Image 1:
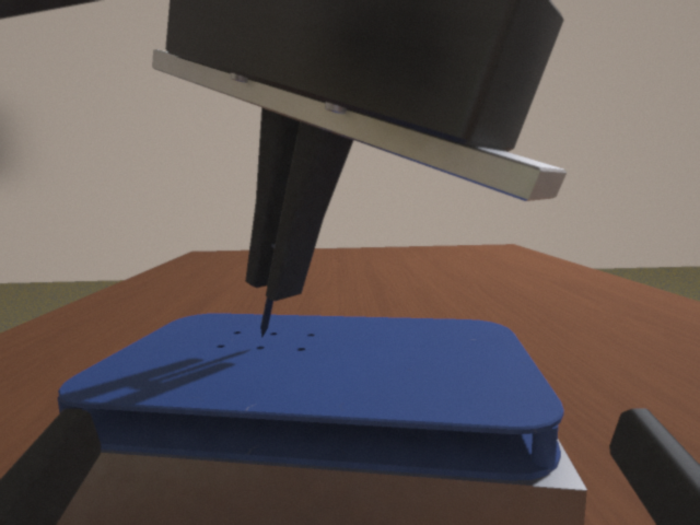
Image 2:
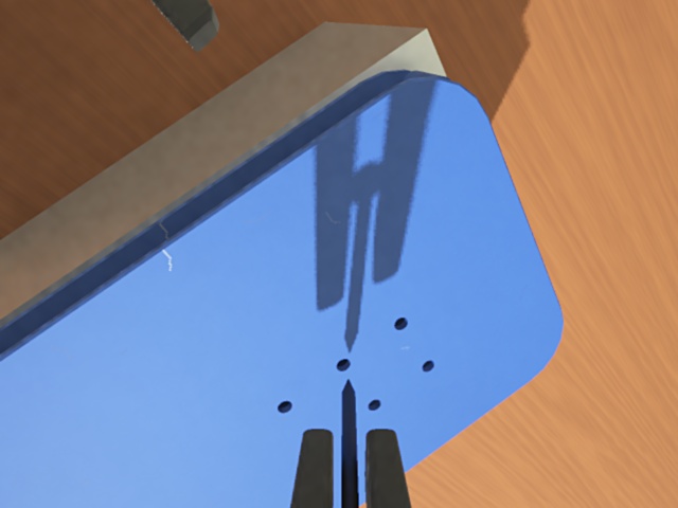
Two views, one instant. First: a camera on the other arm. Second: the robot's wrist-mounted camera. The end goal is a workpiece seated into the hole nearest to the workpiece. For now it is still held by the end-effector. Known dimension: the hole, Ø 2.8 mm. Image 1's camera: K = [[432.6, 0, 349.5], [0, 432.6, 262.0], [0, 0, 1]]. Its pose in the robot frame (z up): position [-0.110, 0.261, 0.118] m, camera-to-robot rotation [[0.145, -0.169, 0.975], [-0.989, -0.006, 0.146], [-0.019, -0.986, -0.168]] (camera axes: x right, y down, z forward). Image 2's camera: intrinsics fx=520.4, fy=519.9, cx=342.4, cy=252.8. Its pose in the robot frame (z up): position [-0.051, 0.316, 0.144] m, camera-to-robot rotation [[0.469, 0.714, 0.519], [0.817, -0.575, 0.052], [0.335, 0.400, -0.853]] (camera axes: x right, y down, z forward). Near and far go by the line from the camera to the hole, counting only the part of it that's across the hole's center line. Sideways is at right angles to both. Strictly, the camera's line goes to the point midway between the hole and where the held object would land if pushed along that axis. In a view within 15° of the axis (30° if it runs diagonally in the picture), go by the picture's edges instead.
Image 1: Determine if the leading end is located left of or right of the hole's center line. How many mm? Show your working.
Leading end at [262, 337], hole at [260, 347]
Gap along the axis ≈ 3.3 mm
Pushed straight in, it lands at [262, 347]
Its miss has a component of 2.7 px right
Scale that way ≈ 3.23 px/mm
Offset = 2.7 / 3.23 = 0.8 mm
So: right, 0.8 mm
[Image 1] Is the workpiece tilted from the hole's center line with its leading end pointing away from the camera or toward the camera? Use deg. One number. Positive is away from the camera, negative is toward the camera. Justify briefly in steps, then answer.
Leading end at [262, 337]
10 mm back along its center line: [267, 310]
If it were straight, that would be at [260, 306]
The difference has a component of 2.2 px toward the camera
At about 0.85 px/mm, that's 2.2 / 0.85 = 2.6 mm
Its back end leans asin(2.6 / 10) = 15° that way, so its leading end points away from the camera
So: +15
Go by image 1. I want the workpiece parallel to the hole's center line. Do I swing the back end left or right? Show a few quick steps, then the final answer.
Leading end at [262, 337]
10 mm back along its center line: [267, 310]
If it were straight, that would be at [260, 306]
The difference has a component of 7.0 px right
At about 3.29 px/mm, that's 7.0 / 3.29 = 2.1 mm
Its back end leans asin(2.1 / 10) = 12° that way, so its leading end points left
So: left
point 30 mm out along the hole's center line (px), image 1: [254, 253]
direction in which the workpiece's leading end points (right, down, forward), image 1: [-0.25, 0.90, 0.36]
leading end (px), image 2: [348, 379]
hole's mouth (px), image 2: [343, 365]
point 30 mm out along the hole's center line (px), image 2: [416, 492]
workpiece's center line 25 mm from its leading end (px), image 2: [350, 496]
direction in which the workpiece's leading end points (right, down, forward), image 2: [0.00, -0.43, 0.90]
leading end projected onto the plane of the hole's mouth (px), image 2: [342, 369]
